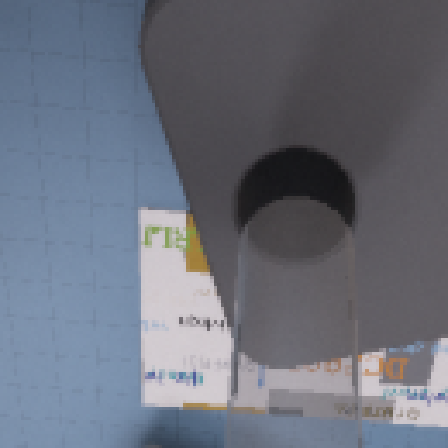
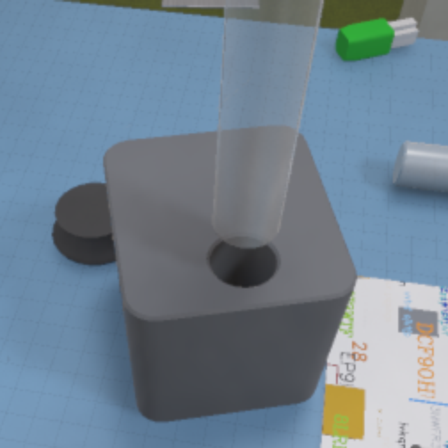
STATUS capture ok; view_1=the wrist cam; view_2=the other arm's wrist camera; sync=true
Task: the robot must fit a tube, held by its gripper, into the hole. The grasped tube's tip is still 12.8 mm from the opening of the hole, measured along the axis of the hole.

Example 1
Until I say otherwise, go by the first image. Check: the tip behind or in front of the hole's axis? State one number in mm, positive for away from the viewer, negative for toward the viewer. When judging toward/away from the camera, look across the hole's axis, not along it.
-1
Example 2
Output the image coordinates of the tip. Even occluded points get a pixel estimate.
x=296, y=248
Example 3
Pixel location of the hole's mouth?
x=296, y=209
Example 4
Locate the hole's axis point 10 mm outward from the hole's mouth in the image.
x=296, y=242
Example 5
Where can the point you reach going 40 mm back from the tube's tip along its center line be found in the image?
x=294, y=411
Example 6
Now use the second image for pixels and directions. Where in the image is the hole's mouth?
x=243, y=259
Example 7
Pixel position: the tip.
x=245, y=225
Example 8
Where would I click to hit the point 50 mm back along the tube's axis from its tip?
x=269, y=34
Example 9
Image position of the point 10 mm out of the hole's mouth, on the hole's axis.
x=246, y=233
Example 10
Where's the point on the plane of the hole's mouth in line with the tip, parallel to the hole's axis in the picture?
x=241, y=259
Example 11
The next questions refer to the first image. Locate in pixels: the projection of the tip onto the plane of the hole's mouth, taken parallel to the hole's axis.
x=296, y=205
